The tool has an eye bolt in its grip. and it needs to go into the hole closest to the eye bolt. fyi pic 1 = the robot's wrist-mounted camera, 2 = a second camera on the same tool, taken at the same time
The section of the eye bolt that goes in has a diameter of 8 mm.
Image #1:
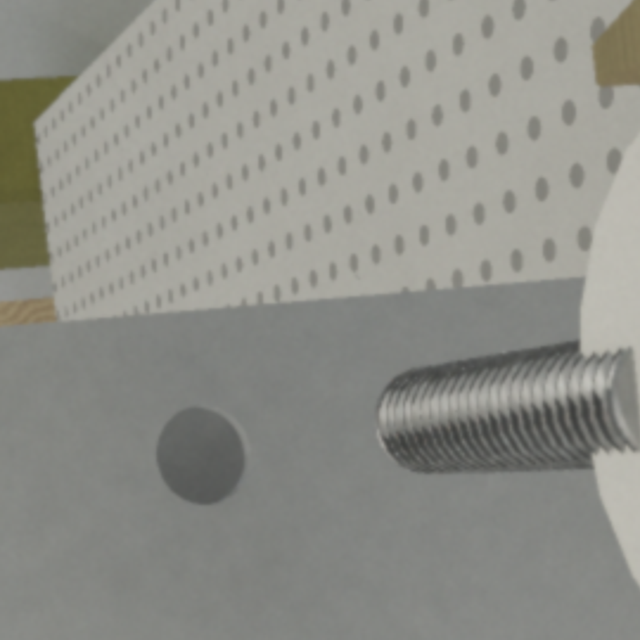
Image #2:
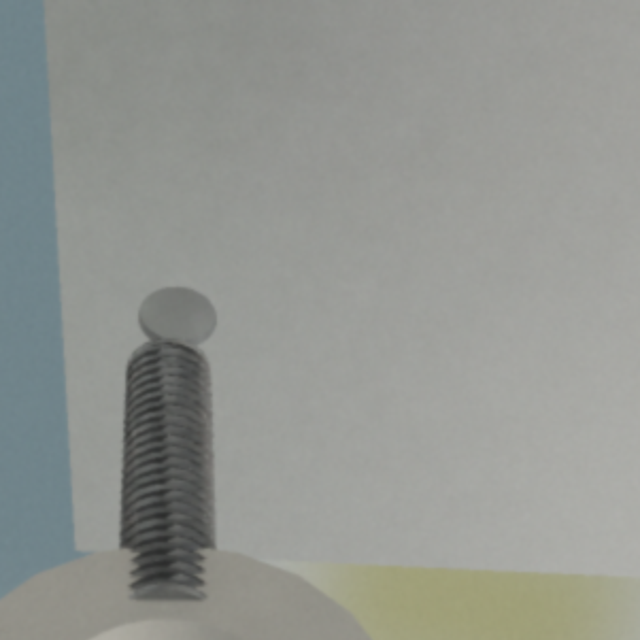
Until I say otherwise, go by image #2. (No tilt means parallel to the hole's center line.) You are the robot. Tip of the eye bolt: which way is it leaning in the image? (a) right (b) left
b

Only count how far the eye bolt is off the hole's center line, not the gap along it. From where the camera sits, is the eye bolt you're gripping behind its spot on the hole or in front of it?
In front
